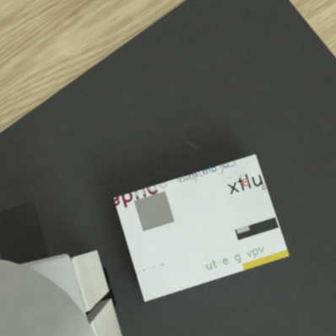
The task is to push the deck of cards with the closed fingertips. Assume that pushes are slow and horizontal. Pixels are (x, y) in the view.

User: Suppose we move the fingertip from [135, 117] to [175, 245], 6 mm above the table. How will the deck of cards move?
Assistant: It slides, and turns counterclockwise by about 30° (seen from above).
